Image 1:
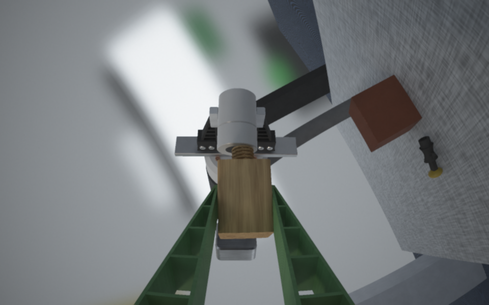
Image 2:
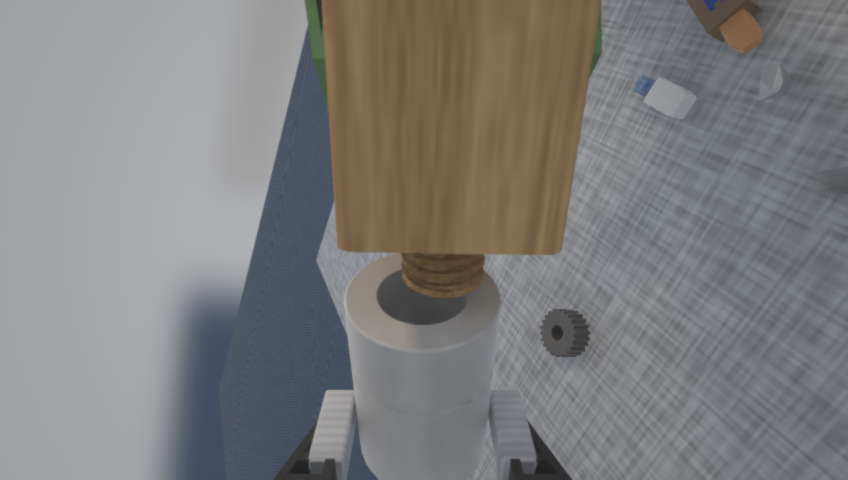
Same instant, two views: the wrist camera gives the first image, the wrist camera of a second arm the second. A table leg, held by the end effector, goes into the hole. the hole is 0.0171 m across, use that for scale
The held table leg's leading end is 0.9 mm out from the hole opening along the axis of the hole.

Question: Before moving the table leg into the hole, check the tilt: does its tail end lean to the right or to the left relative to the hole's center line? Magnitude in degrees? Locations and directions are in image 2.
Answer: 1 degree right
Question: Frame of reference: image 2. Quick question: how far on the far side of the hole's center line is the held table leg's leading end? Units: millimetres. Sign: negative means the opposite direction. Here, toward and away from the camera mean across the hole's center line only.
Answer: 4.0
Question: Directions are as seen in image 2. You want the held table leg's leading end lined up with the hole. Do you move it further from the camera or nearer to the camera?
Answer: nearer
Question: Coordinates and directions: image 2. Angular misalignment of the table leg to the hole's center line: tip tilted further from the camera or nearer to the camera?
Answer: nearer
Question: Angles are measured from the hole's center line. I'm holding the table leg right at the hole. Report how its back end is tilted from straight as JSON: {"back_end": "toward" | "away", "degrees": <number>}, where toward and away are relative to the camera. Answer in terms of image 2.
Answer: {"back_end": "away", "degrees": 6}
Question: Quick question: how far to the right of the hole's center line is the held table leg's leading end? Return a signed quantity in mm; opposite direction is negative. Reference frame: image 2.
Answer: 3.7
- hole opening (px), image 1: (237, 149)
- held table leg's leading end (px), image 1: (242, 149)
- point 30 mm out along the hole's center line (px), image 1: (237, 191)
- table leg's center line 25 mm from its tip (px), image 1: (243, 183)
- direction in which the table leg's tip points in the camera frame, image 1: [-0.03, -0.91, 0.40]
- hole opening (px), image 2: (422, 293)
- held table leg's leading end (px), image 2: (442, 276)
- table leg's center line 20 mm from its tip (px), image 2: (446, 177)
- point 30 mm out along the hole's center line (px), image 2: (422, 139)
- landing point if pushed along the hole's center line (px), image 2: (442, 280)
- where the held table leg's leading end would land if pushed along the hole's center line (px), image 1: (242, 148)
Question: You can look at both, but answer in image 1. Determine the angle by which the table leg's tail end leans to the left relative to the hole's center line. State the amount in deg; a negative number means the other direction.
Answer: -1
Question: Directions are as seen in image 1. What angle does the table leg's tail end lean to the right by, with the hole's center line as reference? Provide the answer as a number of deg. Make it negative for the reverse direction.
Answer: 1
